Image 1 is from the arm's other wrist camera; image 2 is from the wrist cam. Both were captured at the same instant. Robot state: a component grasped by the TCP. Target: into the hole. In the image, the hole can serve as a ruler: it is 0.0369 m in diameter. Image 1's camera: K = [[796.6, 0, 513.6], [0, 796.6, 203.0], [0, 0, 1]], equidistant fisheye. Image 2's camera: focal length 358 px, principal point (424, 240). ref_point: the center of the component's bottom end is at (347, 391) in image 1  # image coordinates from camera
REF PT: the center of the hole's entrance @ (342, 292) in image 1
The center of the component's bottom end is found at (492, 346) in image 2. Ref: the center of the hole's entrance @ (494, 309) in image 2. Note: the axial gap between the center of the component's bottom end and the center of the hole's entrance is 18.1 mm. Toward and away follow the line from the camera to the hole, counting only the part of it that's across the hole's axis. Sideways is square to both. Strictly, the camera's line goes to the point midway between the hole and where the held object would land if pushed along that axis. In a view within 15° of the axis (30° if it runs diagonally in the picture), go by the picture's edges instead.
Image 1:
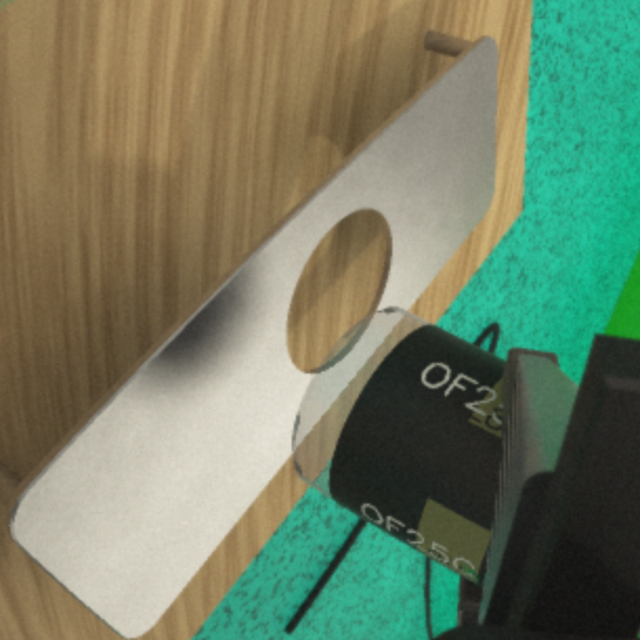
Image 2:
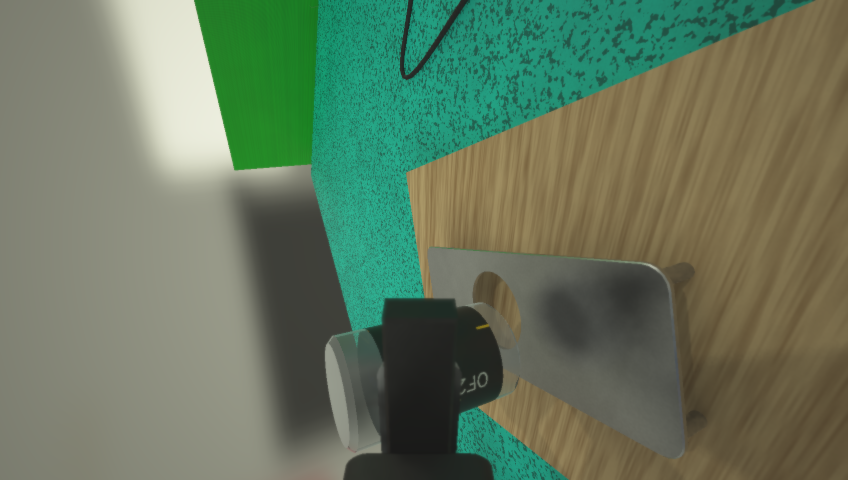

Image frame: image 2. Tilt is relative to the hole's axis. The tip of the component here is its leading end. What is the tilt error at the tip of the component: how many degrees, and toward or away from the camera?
2° away from the camera

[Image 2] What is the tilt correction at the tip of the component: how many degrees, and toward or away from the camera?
2° toward the camera

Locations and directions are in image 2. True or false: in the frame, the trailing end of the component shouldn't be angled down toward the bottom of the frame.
False

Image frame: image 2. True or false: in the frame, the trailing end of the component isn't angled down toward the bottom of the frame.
True

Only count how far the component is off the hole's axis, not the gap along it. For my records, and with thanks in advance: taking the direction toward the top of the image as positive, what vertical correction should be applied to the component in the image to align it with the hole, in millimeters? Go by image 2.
+14.1 mm

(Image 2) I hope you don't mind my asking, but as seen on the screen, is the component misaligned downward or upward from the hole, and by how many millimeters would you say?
Downward, 14.1 mm

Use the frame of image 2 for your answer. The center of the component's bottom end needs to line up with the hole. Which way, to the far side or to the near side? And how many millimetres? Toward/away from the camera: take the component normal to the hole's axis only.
18.5 mm to the far side
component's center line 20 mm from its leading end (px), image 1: (443, 445)
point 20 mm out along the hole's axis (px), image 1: (424, 330)
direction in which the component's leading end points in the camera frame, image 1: [-0.87, -0.38, 0.30]
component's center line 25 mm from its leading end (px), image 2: (436, 363)
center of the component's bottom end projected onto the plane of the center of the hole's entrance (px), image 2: (528, 334)
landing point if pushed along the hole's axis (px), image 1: (269, 350)

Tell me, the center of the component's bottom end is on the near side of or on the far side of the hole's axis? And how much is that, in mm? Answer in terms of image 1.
16.2 mm to the near side

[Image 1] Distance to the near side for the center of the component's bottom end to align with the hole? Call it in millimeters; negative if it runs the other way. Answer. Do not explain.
-16.2
